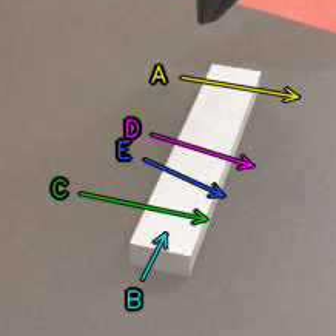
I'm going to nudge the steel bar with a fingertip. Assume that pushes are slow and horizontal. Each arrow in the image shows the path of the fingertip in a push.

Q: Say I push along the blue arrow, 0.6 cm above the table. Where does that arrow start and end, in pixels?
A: From [144, 159] to [222, 195]

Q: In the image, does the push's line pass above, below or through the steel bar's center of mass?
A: Below it

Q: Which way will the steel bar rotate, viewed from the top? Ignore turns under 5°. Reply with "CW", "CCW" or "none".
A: CCW
